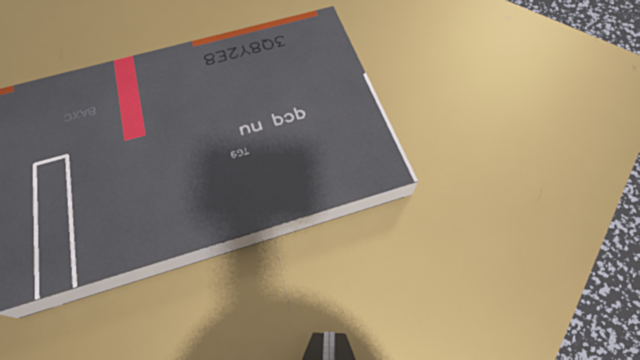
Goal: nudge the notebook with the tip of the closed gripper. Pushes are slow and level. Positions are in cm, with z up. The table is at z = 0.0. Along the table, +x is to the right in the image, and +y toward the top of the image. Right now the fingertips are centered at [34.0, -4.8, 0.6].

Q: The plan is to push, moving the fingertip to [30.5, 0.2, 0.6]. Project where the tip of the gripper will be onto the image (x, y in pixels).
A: [219, 186]

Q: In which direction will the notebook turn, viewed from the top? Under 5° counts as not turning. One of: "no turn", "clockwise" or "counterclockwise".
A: no turn

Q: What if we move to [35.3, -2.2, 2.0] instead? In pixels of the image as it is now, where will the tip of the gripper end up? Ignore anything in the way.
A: [376, 244]
